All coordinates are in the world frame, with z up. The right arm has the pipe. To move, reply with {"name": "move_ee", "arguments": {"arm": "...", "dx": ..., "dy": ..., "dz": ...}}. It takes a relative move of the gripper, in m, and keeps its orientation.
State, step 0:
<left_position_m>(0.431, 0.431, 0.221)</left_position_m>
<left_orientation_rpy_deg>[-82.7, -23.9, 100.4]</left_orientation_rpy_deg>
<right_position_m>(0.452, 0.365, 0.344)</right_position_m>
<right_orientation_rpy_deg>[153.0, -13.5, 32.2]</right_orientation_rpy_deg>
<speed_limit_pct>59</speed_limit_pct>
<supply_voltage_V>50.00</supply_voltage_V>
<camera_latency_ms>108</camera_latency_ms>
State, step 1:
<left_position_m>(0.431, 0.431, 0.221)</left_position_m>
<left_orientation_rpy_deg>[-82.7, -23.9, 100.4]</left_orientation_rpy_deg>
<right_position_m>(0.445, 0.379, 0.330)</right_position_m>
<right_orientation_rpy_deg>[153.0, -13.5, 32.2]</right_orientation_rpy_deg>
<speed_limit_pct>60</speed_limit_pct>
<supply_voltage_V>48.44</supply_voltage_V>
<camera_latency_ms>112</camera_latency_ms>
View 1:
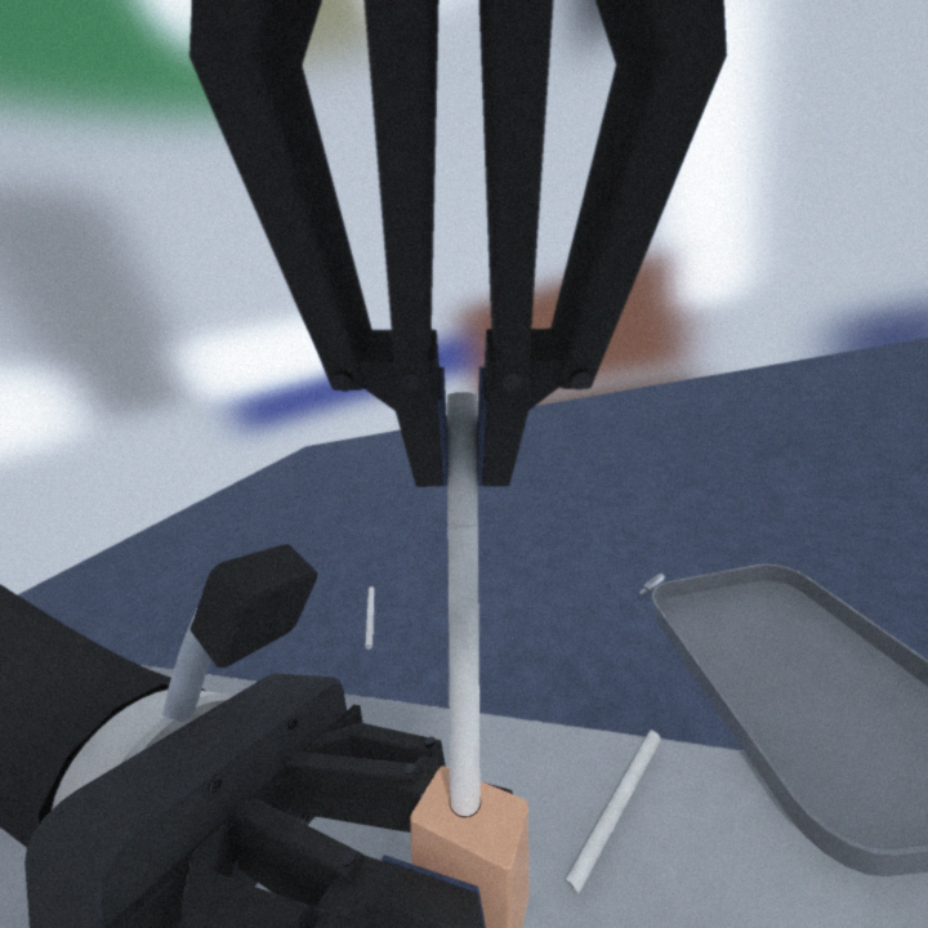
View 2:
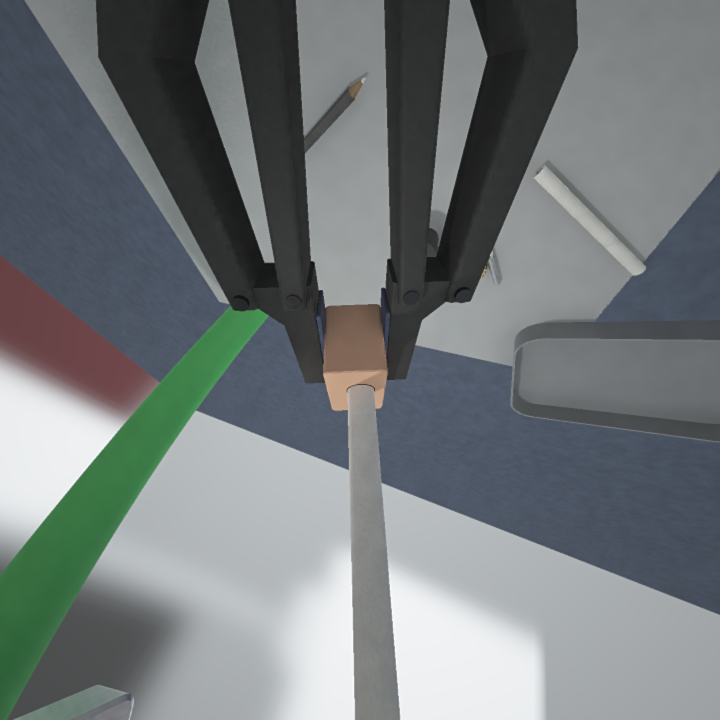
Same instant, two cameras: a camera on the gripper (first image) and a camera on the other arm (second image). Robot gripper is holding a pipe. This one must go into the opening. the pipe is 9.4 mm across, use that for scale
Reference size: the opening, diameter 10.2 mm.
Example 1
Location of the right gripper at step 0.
(0.452, 0.365, 0.344)
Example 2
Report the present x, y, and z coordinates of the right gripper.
(0.445, 0.379, 0.330)
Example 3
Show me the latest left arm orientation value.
[-82.7, -23.9, 100.4]
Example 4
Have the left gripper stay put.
{"name": "move_ee", "arguments": {"arm": "left", "dx": 0.000, "dy": 0.000, "dz": 0.000}}
